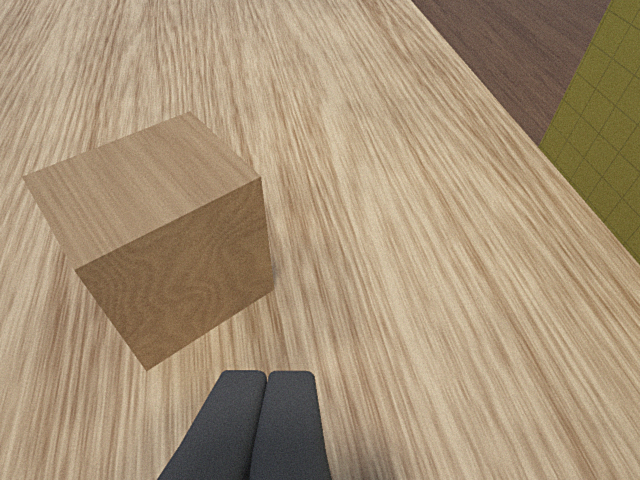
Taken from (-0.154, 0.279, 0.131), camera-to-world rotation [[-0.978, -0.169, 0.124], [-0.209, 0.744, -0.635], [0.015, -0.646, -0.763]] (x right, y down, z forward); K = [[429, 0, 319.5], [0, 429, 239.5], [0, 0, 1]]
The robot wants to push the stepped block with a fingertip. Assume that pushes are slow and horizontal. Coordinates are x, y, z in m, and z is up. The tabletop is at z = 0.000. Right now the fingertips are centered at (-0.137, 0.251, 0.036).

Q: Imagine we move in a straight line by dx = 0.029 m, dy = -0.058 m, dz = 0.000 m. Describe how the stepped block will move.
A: It slides, and turns counterclockwise by about 20° (seen from above).
